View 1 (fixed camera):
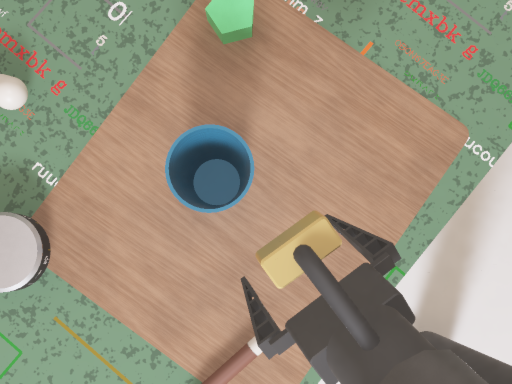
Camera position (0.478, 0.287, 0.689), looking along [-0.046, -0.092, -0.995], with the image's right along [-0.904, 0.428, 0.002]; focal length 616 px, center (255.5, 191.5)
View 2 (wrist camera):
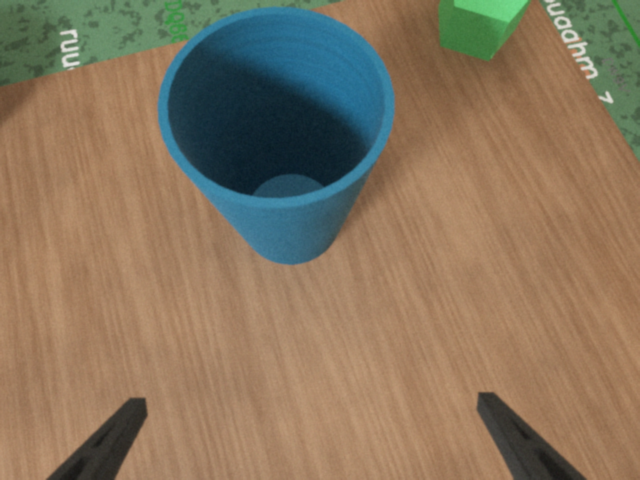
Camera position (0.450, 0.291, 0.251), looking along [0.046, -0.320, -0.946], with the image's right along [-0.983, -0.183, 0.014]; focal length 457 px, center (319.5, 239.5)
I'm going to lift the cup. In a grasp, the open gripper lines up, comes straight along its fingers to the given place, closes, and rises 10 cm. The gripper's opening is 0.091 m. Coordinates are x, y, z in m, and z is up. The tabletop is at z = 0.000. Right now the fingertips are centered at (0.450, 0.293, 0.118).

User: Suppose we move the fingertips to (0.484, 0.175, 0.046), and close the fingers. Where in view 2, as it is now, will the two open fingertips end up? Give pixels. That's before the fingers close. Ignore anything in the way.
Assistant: (199, 148) and (378, 147)

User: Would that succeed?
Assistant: Yes.

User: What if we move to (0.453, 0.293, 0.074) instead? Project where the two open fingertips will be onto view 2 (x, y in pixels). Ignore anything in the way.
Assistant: (178, 401) and (426, 397)

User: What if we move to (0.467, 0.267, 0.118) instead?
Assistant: (116, 304) and (425, 300)

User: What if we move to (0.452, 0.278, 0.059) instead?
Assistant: (200, 364) and (424, 361)

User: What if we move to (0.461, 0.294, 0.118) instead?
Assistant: (104, 403) and (434, 397)

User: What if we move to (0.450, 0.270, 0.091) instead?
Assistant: (193, 335) and (455, 331)

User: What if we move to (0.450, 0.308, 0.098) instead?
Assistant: (154, 455) and (451, 450)

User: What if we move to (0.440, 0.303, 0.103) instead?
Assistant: (184, 448) and (489, 443)
